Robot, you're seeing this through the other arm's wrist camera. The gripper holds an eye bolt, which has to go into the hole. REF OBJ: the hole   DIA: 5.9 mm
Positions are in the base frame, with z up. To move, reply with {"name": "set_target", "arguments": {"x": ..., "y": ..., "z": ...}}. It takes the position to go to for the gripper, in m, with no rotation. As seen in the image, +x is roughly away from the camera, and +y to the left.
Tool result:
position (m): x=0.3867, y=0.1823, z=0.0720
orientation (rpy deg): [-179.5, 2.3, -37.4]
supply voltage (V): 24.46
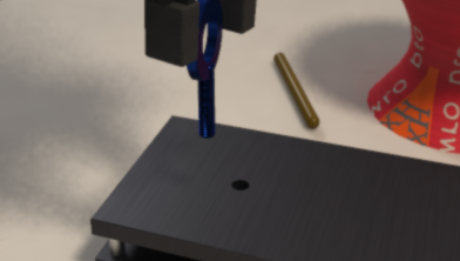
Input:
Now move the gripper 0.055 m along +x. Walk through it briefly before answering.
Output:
Now at x=0.3867, y=0.1823, z=0.0720
Move by x=0.0550, y=0.0000, z=0.0000
x: 0.3867 + 0.0550 = 0.4417
y: 0.1823 + 0.0000 = 0.1823
z: 0.0720 + 0.0000 = 0.0720
So: {"name": "set_target", "arguments": {"x": 0.4417, "y": 0.1823, "z": 0.0720}}

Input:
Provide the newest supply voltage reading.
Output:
24.46 V

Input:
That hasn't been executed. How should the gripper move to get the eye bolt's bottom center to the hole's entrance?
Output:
{"name": "set_target", "arguments": {"x": 0.3902, "y": 0.1711, "z": 0.0509}}
